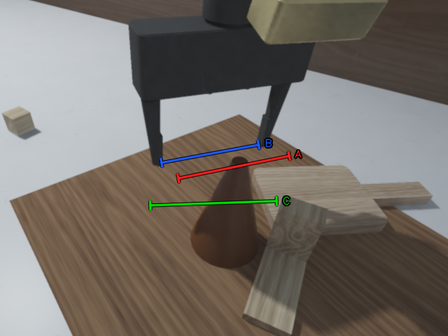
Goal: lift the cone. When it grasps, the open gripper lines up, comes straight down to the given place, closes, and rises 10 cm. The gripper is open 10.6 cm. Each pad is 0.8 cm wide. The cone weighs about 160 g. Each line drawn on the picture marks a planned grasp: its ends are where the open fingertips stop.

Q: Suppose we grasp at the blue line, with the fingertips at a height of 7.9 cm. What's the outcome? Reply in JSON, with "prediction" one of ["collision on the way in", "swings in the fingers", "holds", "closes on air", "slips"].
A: {"prediction": "closes on air"}
